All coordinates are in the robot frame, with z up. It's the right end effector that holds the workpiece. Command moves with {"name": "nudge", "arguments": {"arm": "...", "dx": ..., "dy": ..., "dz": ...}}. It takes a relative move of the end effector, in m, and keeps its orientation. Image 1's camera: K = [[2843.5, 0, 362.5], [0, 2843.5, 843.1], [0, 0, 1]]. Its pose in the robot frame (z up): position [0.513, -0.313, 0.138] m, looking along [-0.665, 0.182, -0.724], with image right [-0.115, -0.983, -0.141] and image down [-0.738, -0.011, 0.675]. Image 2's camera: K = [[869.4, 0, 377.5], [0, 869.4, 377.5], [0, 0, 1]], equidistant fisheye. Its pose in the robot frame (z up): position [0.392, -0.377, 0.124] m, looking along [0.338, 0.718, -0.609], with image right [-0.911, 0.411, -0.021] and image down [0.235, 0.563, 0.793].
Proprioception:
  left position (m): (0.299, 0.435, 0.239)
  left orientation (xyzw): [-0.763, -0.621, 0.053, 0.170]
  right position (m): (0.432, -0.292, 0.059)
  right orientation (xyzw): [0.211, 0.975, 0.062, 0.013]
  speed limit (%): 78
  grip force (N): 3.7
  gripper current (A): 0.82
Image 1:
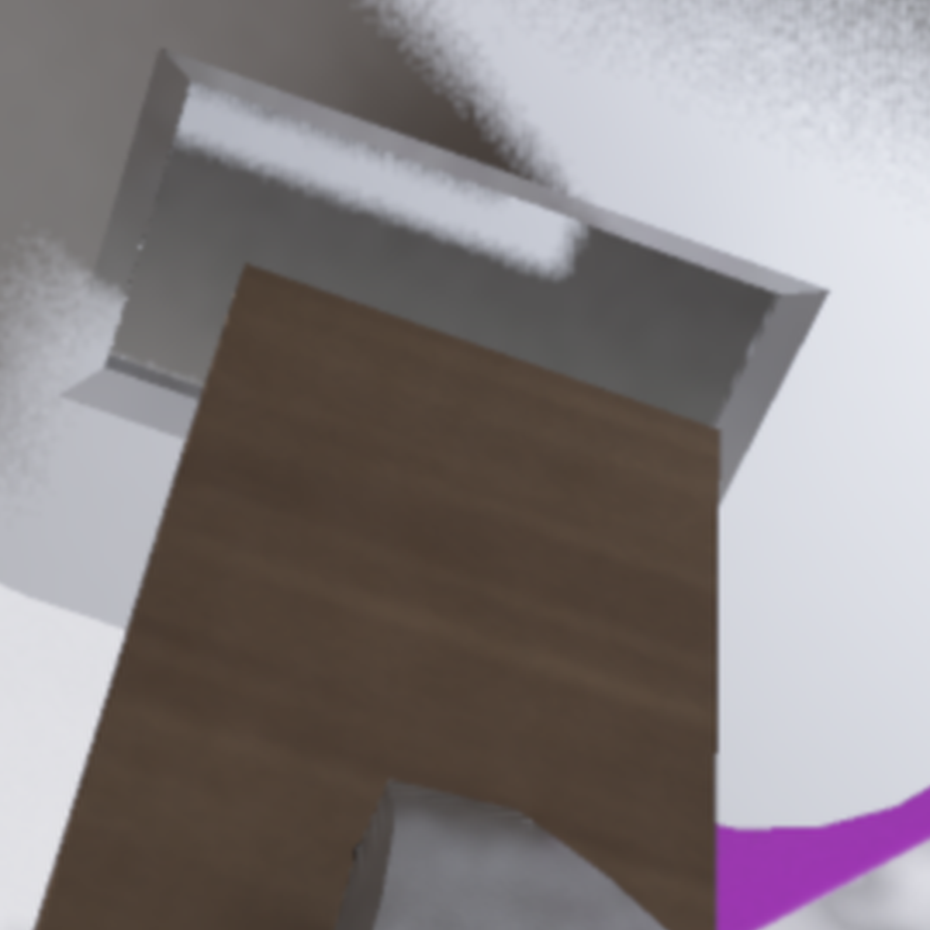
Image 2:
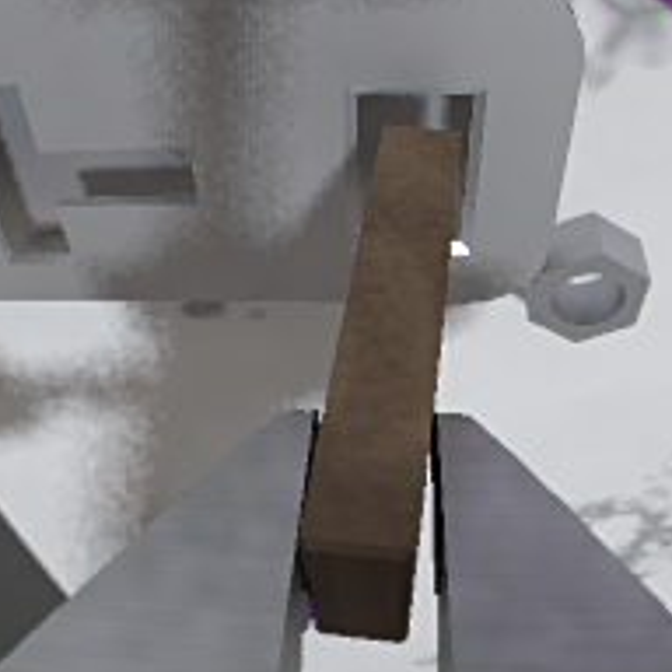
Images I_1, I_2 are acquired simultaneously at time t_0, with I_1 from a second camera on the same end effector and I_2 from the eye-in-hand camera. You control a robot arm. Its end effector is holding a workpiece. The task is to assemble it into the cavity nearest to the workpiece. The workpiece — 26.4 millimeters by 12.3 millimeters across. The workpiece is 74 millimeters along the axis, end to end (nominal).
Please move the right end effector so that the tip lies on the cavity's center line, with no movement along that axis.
{"name": "nudge", "arguments": {"arm": "right", "dx": 0.002, "dy": 0.001, "dz": 0.000}}
